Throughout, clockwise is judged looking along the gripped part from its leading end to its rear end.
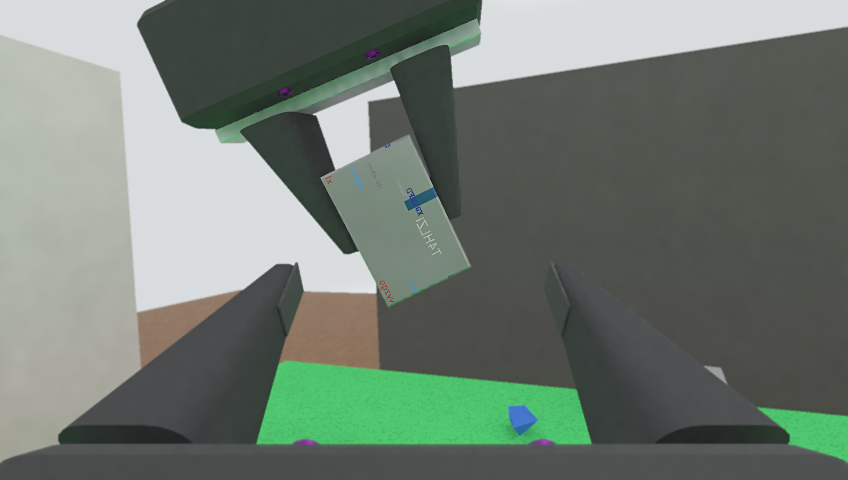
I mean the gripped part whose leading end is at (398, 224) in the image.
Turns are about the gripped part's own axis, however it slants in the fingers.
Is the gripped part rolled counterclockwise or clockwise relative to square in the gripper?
Counterclockwise
